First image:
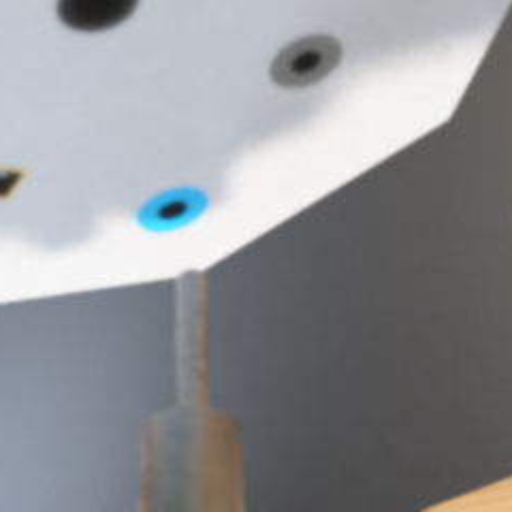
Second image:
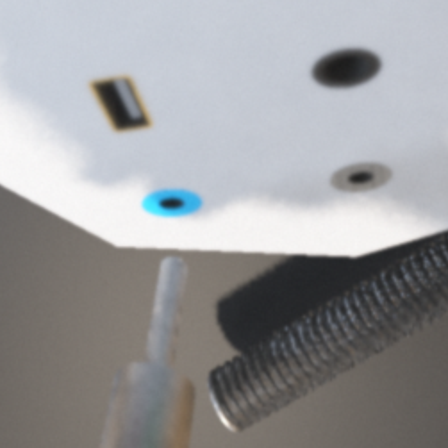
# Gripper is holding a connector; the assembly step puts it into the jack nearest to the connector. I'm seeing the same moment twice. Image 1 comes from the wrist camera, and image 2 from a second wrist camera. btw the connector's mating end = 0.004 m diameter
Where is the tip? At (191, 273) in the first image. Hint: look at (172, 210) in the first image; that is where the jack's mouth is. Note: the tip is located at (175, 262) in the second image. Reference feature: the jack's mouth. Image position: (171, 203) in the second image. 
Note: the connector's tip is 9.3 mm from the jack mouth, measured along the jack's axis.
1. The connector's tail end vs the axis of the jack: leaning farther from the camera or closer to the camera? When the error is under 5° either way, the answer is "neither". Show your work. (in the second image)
If it were straight, the connector would be seen about 68° from end-on
It's seen about 58° from end-on
Its tail end leans 68 - 58 = 10° closer to the camera, so its tip points farther from the camera
=> Closer

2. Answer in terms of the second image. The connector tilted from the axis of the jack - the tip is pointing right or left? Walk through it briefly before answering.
Tip at (175, 262)
20 mm back along its center line: (152, 400)
If it were straight, that would be at (183, 413)
The difference has a component of 29.5 px left
At about 7.5 px/mm, that's 29.5 / 7.5 = 3.9 mm
Its tail end leans asin(3.9 / 20) = 11° that way, so its tip points right
=> Right

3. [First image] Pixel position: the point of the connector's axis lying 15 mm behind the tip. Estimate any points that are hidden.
(191, 399)

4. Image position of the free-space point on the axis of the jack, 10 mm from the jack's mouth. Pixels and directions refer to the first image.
(192, 279)

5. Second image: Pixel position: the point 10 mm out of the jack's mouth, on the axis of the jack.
(175, 266)

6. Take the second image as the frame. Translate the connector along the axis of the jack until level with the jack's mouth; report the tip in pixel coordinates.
(171, 203)

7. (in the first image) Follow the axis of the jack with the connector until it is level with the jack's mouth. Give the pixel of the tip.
(173, 210)
